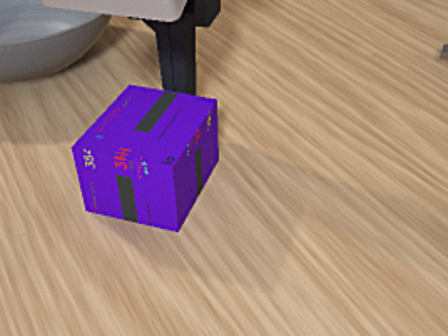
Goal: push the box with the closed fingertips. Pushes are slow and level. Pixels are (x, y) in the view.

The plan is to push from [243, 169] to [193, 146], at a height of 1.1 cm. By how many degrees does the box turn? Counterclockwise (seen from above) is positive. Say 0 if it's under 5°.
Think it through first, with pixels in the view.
In the view, it goes mostly left.
The center of mass is at [152, 154]. Projected to the push's height, it's at [154, 170].
The push's line passes above the center of mass.
Pushing left, above the center of mass, turns it counterclockwise.
Answer: 24
